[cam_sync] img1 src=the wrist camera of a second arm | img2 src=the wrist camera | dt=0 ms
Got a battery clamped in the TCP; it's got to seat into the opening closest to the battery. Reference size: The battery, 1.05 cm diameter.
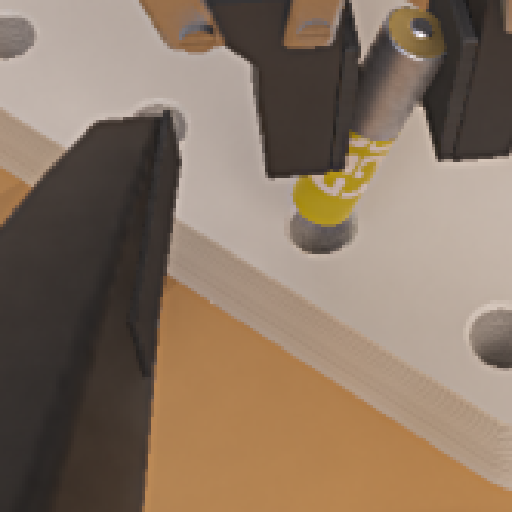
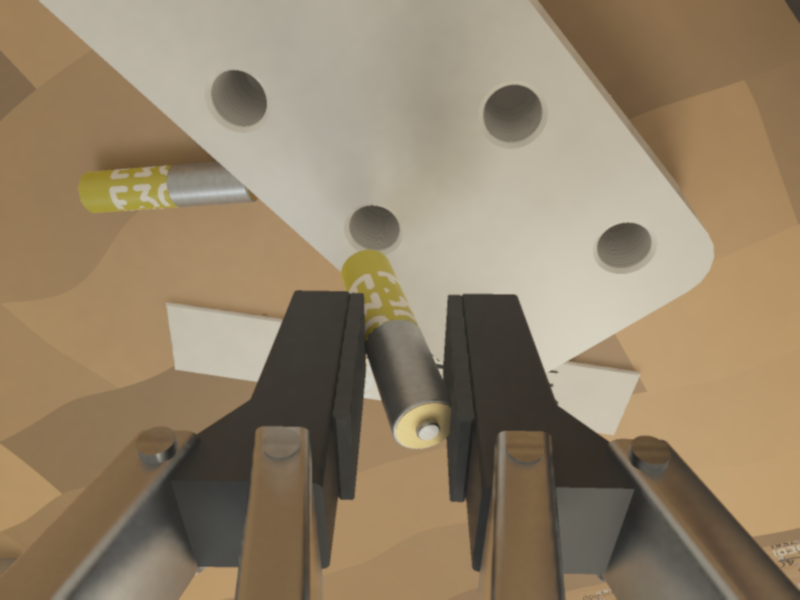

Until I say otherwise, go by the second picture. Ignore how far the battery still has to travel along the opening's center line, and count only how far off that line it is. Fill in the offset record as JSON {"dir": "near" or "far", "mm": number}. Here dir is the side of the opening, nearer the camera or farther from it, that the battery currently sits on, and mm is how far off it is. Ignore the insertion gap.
{"dir": "far", "mm": 2.8}

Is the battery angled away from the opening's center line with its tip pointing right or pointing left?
left

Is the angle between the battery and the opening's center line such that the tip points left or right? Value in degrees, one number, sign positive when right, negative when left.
-20.2
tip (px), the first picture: (321, 201)
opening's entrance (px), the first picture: (320, 225)
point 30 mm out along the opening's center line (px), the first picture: (315, 122)
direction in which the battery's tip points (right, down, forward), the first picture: [-0.37, 0.58, 0.72]
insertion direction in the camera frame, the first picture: [-0.02, 0.59, 0.81]
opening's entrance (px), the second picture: (373, 230)
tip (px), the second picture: (365, 270)
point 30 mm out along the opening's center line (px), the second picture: (350, 310)
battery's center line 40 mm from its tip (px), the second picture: (419, 407)
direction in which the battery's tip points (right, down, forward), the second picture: [-0.26, -0.57, 0.78]
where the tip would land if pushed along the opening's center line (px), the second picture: (373, 242)
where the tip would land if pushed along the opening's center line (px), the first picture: (323, 238)
